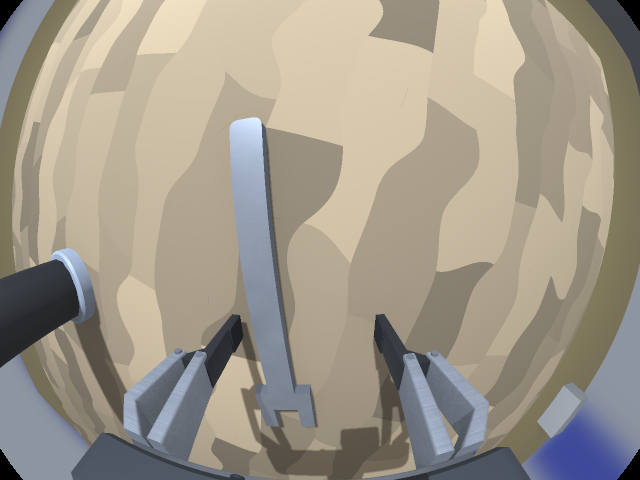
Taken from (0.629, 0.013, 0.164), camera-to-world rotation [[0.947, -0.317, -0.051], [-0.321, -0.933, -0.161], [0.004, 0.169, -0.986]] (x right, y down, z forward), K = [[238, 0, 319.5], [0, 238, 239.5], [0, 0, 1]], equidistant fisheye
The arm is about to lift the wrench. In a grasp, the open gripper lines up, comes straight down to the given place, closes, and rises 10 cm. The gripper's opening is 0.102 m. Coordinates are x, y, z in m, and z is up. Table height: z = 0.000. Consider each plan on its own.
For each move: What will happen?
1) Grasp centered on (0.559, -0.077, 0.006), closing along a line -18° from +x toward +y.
It's held firmly, and lifts cleanly.
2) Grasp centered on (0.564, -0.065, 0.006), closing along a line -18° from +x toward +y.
It's held firmly, and lifts cleanly.
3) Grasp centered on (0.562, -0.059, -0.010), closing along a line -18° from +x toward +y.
A finger hits the table on the way in.
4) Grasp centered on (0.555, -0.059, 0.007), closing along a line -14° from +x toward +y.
It's held firmly, and lifts cleanly.
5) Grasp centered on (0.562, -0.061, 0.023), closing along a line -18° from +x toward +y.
The fingers miss it, and close on air.
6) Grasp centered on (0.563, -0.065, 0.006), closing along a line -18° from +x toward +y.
It's held firmly, and lifts cleanly.
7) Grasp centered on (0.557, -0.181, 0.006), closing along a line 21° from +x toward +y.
It swings in the fingers, since they grip too far from its center of mass.
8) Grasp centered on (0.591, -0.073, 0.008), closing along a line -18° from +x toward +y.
It's held firmly, and lifts cleanly.
